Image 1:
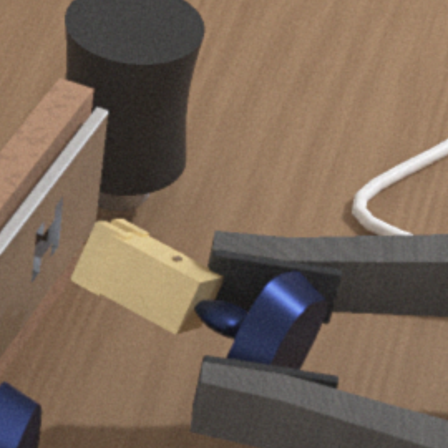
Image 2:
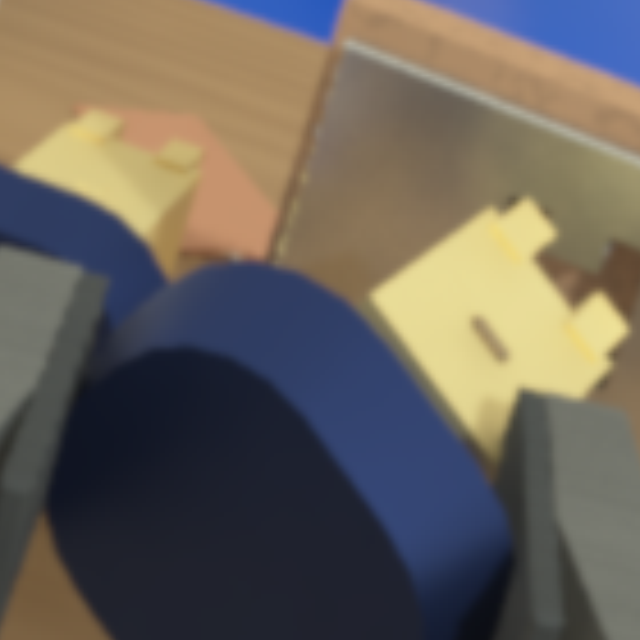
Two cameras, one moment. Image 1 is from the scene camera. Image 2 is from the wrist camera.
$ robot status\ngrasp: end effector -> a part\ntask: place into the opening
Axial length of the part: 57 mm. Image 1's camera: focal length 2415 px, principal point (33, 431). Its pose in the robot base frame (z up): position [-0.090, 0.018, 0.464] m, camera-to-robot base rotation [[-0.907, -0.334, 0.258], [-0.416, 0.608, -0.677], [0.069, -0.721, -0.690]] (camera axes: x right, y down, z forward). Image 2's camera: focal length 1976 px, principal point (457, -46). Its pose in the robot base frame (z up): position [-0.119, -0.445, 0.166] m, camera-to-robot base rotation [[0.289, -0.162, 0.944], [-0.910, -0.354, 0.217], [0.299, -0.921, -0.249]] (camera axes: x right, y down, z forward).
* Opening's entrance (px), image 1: (47, 239)
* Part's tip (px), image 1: (94, 248)
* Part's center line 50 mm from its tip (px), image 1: (268, 341)
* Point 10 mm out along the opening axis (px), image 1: (83, 251)
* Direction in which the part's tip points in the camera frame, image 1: [-0.83, -0.47, 0.29]
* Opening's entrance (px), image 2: (556, 293)
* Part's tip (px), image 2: (525, 302)
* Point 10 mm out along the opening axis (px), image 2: (533, 324)
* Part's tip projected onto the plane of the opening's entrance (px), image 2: (556, 262)
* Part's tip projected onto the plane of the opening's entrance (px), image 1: (46, 231)
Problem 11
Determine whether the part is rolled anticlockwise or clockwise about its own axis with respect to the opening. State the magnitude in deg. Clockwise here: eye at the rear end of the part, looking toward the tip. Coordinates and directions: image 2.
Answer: Clockwise, 30°
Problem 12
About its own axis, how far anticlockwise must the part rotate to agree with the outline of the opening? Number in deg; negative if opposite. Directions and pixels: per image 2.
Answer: 30
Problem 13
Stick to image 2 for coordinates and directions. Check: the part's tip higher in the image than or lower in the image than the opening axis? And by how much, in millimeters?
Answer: Higher, 3 mm
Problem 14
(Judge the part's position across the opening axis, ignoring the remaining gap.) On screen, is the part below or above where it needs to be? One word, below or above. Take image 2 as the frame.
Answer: above
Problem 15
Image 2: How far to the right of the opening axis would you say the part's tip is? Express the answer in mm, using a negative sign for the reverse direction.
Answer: 0
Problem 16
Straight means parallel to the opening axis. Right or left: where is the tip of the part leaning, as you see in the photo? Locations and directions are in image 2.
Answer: right
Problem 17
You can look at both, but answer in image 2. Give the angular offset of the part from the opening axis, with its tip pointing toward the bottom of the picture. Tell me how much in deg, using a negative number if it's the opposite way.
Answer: -2
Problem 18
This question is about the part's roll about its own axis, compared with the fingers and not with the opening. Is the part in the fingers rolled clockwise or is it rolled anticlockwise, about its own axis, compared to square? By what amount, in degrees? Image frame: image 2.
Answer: Clockwise, 29°
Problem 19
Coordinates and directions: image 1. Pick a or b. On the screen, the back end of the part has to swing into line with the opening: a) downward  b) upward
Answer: b
